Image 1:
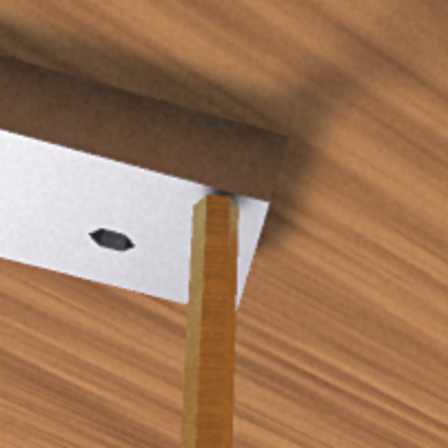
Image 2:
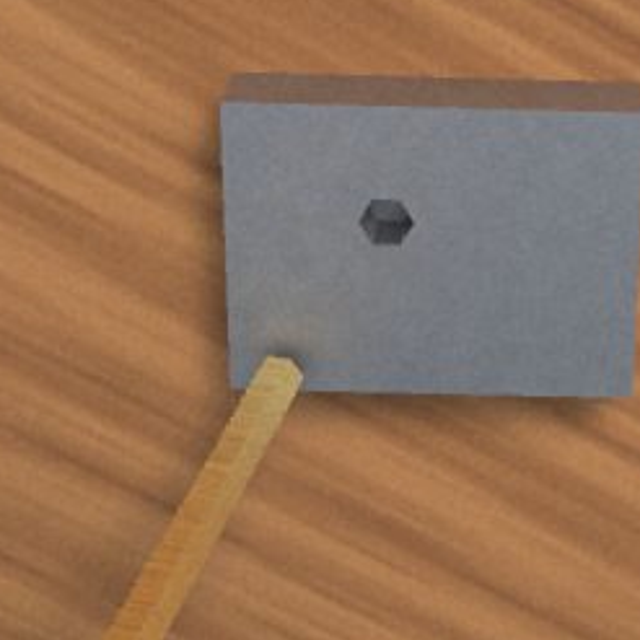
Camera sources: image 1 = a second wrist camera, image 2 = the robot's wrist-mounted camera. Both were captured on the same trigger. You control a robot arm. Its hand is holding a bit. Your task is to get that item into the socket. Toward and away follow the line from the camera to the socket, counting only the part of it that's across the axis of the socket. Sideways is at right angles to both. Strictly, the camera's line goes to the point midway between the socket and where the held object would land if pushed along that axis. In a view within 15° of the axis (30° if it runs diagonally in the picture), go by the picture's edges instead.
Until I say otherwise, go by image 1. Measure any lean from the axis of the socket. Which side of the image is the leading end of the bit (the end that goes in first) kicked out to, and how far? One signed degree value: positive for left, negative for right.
12°

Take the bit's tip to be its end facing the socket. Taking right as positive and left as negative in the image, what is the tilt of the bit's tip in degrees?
-12°

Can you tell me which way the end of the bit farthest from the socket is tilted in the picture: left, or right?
Right

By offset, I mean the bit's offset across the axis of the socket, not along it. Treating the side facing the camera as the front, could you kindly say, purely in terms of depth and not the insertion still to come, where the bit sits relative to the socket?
In front of it

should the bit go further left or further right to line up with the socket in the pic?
further left

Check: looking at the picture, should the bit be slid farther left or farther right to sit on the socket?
Farther left

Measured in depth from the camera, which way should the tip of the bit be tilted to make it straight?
Toward the camera
